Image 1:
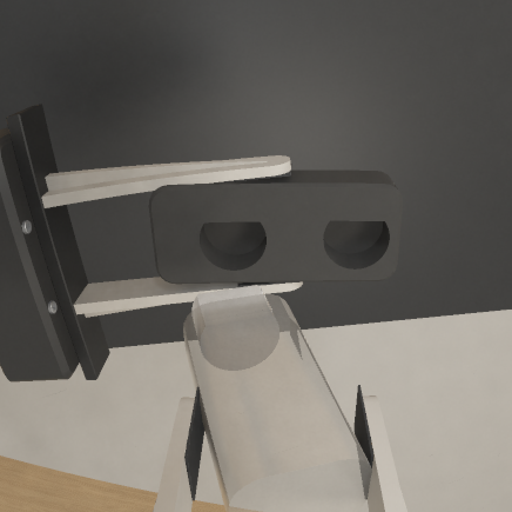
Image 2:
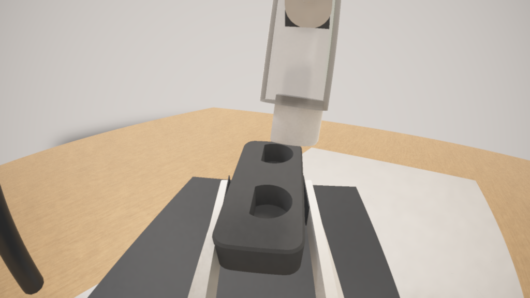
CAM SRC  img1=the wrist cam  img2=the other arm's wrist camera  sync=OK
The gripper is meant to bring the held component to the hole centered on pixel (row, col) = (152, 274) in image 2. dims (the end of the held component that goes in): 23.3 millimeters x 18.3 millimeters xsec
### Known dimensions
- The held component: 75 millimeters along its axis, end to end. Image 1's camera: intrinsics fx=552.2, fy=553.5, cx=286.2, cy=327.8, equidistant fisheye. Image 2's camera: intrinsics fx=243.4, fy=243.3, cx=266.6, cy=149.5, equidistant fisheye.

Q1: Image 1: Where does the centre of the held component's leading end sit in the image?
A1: (228, 306)
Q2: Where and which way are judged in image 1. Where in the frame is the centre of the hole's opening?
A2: (356, 239)
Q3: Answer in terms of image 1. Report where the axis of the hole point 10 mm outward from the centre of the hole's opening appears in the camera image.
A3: (360, 250)
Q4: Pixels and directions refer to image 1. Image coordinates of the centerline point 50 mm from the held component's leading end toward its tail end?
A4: (271, 422)
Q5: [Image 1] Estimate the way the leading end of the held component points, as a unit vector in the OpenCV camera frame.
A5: [-0.28, -0.59, 0.76]
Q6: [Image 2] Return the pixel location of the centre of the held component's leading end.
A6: (288, 138)
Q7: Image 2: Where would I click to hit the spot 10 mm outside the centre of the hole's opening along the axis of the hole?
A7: (274, 138)
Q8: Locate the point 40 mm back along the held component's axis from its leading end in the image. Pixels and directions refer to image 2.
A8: (302, 37)
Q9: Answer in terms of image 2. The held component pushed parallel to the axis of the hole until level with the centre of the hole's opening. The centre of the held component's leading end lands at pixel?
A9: (284, 200)
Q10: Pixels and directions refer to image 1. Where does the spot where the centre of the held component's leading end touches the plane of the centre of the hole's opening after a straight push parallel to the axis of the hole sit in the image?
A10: (235, 261)
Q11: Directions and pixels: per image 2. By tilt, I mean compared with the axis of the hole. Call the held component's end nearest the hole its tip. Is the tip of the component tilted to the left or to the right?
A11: The tip is tilted to the left.
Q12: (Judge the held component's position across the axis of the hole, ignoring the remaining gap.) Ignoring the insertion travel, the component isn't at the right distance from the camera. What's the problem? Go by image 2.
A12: It's too close to the camera.
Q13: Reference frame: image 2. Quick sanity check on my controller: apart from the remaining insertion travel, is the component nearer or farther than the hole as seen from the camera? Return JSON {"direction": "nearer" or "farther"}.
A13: {"direction": "nearer"}
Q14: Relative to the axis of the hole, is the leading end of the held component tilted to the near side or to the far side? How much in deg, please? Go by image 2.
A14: near side, 15°
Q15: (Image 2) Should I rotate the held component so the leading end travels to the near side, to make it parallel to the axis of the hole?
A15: no
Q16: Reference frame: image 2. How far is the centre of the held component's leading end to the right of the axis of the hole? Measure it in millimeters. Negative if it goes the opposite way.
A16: 6.7
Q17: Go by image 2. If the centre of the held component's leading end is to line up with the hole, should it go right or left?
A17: left
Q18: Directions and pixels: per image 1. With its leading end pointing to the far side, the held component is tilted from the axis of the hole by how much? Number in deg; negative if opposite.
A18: -7
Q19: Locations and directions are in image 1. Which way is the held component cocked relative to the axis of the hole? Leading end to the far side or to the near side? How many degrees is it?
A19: near side, 7°
